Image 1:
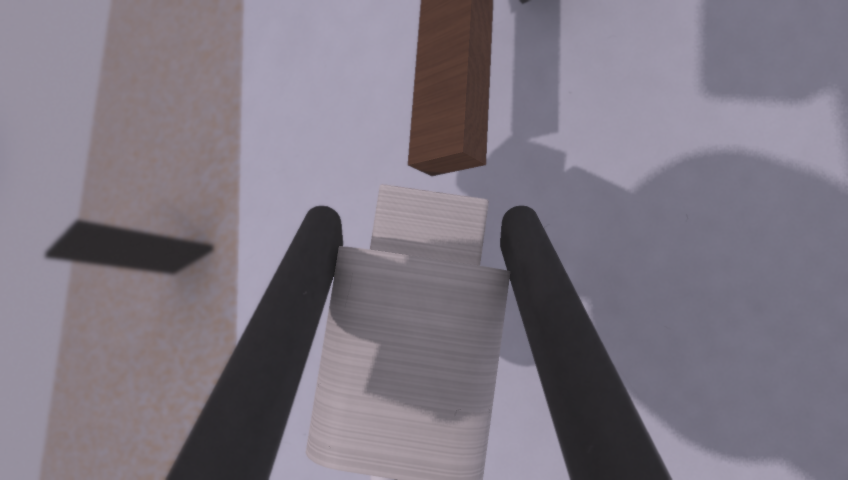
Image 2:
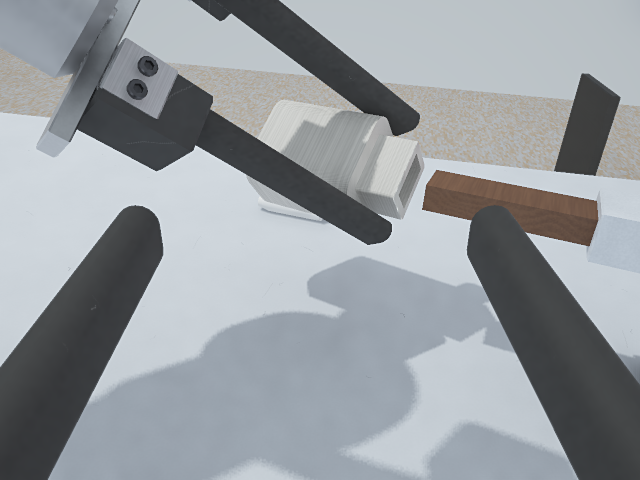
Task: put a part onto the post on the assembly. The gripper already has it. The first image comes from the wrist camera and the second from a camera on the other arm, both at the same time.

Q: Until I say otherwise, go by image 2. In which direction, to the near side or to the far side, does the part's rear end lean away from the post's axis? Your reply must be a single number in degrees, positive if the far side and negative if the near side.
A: 8
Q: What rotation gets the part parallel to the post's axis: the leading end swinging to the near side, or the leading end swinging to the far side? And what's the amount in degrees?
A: far side, 8 degrees
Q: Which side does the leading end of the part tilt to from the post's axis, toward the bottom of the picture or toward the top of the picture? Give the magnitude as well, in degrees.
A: down, 1 degree
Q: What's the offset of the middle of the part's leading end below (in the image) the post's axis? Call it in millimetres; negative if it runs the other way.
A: -1.5
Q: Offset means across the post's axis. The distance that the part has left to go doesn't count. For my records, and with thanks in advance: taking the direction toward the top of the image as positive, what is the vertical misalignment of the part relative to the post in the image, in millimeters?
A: +1.5 mm
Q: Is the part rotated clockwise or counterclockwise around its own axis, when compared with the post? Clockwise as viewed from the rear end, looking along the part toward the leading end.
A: clockwise
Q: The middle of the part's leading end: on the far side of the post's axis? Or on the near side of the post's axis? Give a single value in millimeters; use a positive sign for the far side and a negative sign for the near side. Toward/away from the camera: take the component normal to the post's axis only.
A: 2.8
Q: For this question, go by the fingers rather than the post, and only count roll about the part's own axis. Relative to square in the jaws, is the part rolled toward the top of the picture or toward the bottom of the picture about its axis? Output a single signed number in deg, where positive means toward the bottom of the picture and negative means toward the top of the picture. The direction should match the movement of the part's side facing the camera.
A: -1
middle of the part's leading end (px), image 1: [434, 197]
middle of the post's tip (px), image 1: [446, 165]
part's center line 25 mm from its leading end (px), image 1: [420, 291]
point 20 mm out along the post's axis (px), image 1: [441, 239]
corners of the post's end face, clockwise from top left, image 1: [407, 165], [462, 152], [486, 165], [431, 176]
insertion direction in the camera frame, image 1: [0.07, -0.98, 0.19]
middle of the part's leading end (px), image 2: [410, 181]
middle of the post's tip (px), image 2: [429, 189]
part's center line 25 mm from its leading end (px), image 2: [355, 169]
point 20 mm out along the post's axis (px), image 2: [381, 179]
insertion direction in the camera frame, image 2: [0.92, 0.24, -0.32]
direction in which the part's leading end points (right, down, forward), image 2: [0.86, 0.26, -0.44]
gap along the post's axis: 8.7 mm
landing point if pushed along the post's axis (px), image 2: [431, 185]
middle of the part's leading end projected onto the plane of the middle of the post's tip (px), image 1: [436, 166]
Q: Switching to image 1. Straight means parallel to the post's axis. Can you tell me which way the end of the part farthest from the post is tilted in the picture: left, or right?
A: Left
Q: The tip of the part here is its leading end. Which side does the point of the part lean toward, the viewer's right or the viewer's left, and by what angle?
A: The viewer's right, 5°
